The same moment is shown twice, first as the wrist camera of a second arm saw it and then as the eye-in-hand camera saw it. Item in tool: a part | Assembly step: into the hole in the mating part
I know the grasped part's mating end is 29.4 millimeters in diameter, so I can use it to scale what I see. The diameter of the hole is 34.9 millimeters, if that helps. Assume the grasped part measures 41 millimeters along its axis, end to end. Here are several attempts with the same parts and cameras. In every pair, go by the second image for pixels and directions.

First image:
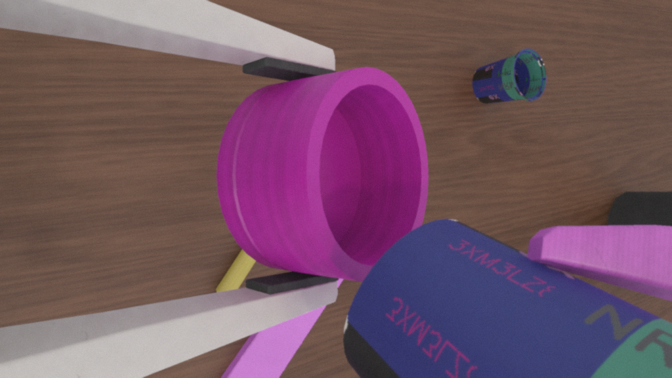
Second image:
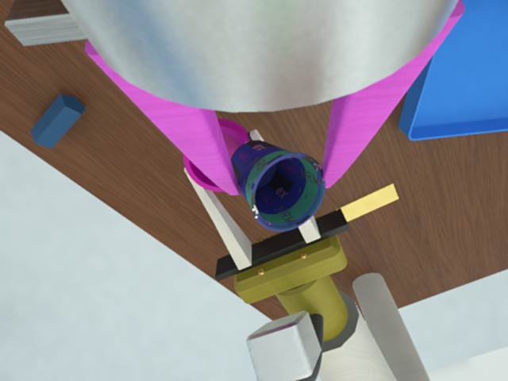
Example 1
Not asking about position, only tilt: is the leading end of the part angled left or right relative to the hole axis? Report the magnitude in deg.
Left, 24°
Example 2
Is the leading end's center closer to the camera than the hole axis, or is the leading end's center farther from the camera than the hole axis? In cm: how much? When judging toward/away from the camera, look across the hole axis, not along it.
Closer, 0.85 cm
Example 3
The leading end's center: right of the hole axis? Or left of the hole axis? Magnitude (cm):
Right, 2.09 cm
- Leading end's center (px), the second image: (254, 166)
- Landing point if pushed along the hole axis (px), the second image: (255, 158)

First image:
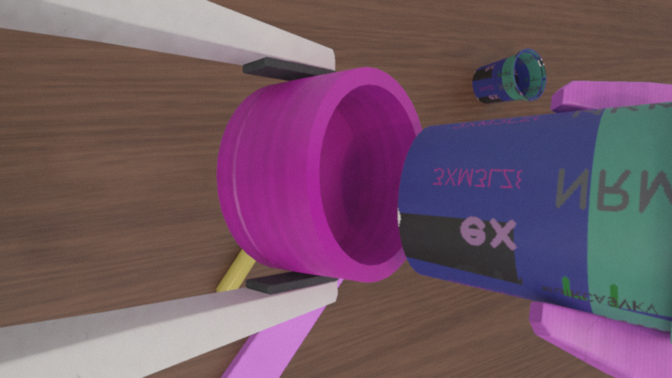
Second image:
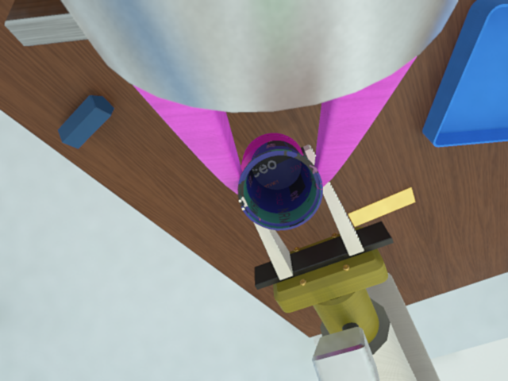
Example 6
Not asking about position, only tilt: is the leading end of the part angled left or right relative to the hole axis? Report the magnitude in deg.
Left, 1°
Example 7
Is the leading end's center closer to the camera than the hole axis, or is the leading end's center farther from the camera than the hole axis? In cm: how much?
Closer, 0.92 cm
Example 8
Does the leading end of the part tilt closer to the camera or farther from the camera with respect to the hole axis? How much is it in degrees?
Farther, 4°
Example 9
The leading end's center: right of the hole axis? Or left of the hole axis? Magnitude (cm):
Right, 0.19 cm
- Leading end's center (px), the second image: (276, 166)
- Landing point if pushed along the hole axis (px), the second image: (276, 161)

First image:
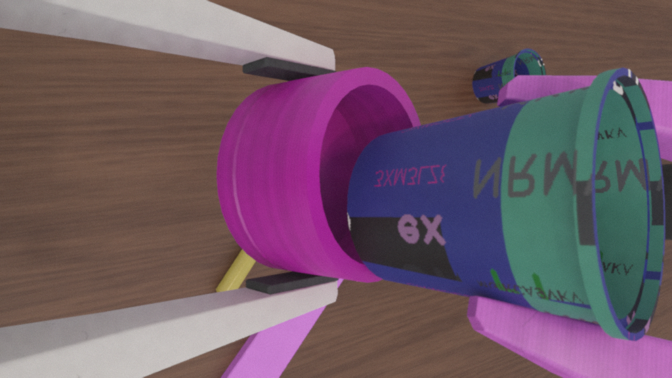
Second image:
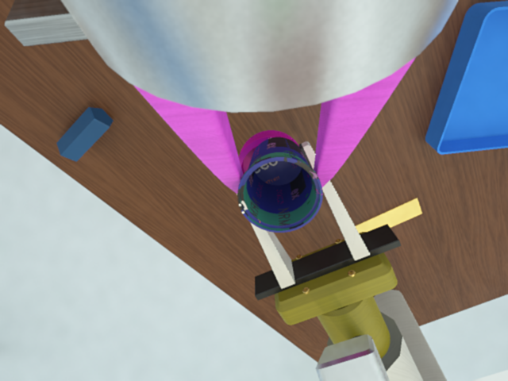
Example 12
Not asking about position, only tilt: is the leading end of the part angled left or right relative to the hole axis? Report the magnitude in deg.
0°
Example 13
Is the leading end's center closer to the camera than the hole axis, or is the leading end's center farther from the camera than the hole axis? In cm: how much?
Closer, 0.65 cm
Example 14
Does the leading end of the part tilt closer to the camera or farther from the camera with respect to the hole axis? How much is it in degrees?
Closer, 6°
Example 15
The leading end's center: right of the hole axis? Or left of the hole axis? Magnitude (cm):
Right, 0.40 cm
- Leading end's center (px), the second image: (277, 162)
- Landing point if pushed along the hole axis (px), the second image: (277, 161)

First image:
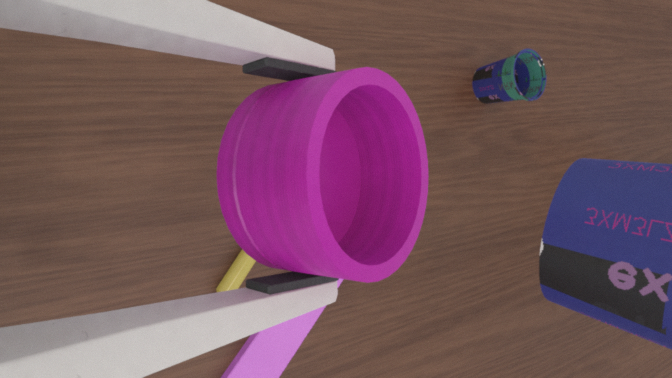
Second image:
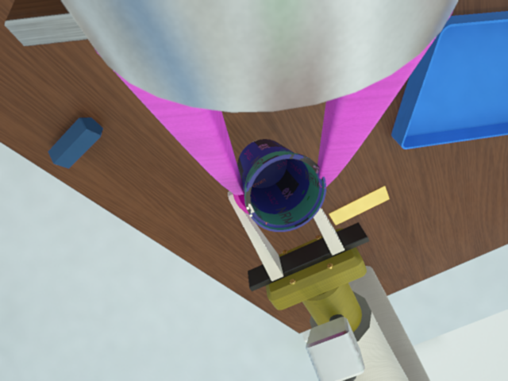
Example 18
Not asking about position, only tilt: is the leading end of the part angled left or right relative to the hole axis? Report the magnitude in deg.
Left, 11°
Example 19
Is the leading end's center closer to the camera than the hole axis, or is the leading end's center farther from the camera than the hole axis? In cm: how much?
Closer, 2.91 cm
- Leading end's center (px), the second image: (263, 164)
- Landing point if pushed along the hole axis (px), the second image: (260, 149)

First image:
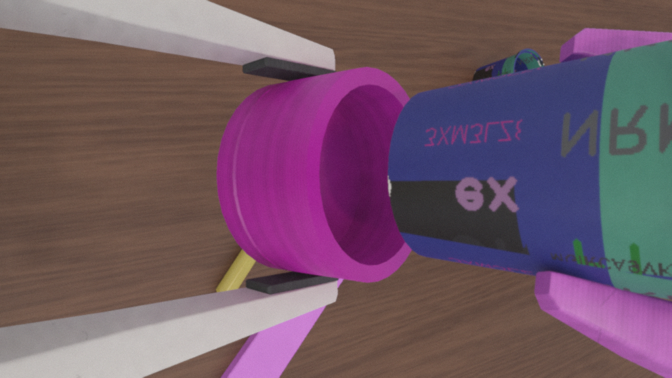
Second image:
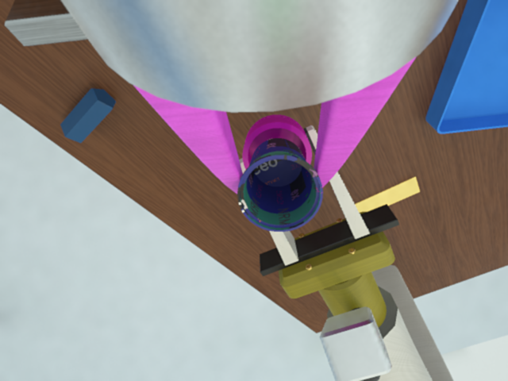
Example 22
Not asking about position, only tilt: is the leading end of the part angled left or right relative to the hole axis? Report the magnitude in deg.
0°
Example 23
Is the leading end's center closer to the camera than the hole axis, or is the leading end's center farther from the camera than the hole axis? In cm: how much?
0.00 cm
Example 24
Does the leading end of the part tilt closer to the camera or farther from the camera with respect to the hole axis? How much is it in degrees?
0°
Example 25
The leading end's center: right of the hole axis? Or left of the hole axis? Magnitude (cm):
0.00 cm
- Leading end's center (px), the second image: (277, 163)
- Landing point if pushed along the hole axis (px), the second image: (277, 157)

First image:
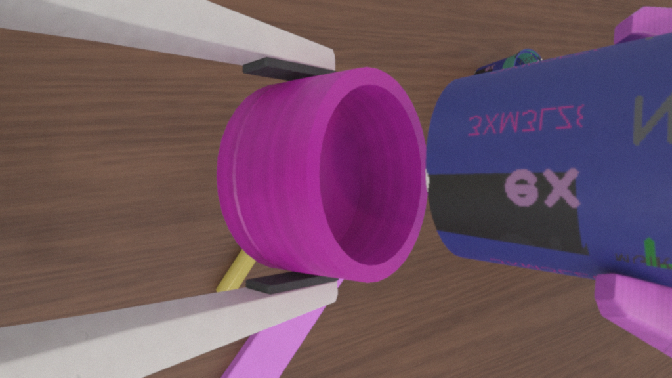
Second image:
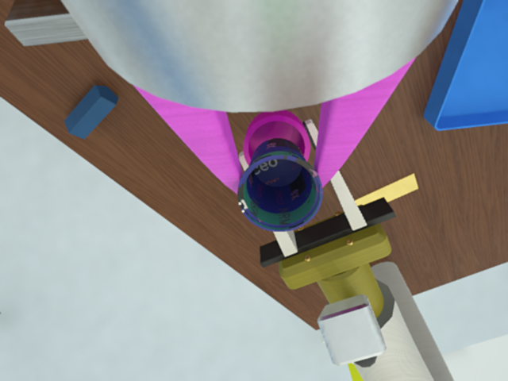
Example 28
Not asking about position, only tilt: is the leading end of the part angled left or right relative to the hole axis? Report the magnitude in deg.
0°
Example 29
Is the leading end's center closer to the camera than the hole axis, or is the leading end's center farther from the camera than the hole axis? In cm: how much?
Farther, 0.23 cm
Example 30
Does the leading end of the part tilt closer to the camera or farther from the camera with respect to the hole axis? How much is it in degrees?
0°
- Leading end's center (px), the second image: (277, 163)
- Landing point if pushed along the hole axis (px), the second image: (276, 153)
